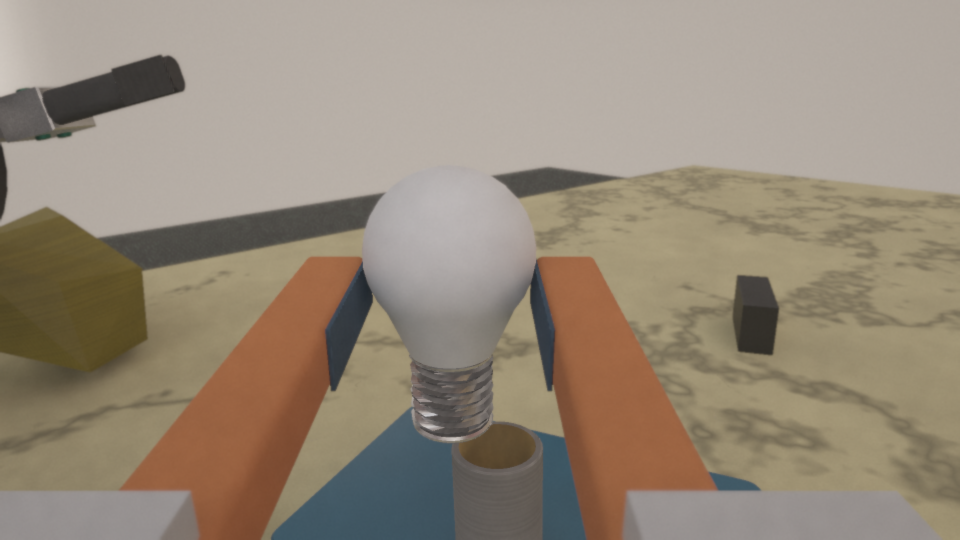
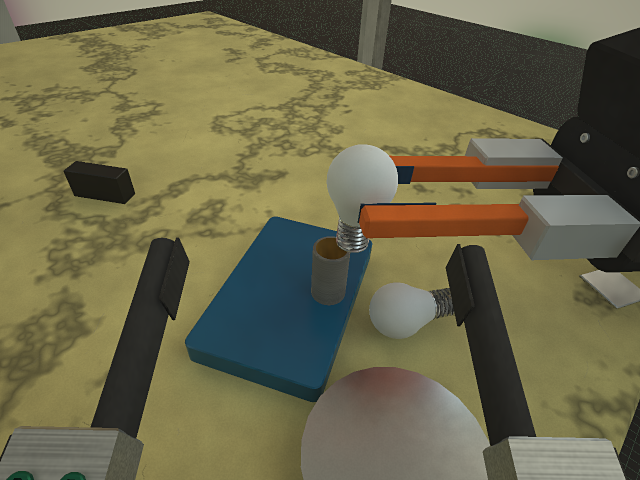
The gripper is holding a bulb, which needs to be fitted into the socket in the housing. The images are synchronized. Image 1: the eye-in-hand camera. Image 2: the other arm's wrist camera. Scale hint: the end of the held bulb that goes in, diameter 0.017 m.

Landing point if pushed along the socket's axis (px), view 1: (454, 468)
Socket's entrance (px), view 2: (331, 248)
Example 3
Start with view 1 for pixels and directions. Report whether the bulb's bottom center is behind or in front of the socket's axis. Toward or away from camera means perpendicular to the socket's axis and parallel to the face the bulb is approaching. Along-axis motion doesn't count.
In front
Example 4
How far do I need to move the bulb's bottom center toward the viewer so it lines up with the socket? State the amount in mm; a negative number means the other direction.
-8.1
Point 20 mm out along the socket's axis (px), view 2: (334, 219)
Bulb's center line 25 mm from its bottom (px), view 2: (358, 202)
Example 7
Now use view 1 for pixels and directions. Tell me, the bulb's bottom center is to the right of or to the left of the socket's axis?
Left
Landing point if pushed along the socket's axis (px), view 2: (349, 259)
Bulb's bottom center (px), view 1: (452, 420)
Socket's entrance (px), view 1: (497, 445)
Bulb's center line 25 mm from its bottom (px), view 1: (450, 310)
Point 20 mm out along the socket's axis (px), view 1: (495, 365)
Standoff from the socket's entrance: 11.8 mm
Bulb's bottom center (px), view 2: (351, 242)
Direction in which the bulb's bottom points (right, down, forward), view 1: [0.00, 0.94, 0.34]
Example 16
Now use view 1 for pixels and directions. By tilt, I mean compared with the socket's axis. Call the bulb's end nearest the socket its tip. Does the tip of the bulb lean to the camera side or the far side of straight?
It leans to the far side, by 2.1°.
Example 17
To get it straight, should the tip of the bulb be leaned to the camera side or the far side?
Lean it 2.1° to the camera side.
